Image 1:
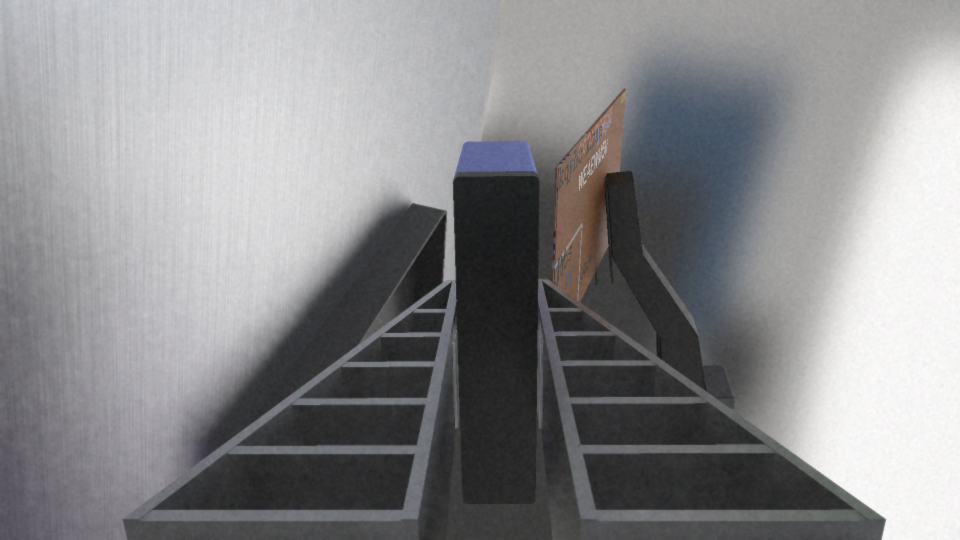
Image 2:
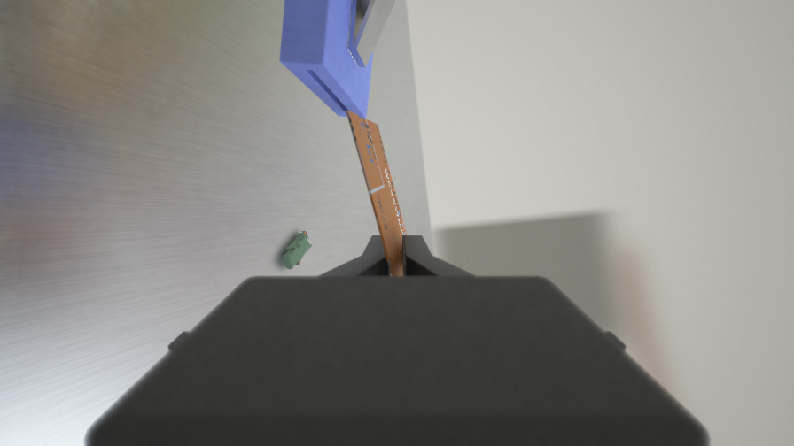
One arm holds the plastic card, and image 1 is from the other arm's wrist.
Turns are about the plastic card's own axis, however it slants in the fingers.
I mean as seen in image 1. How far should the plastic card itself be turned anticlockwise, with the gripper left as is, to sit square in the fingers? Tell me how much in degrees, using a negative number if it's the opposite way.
8
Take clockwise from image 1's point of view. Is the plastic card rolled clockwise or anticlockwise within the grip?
Clockwise
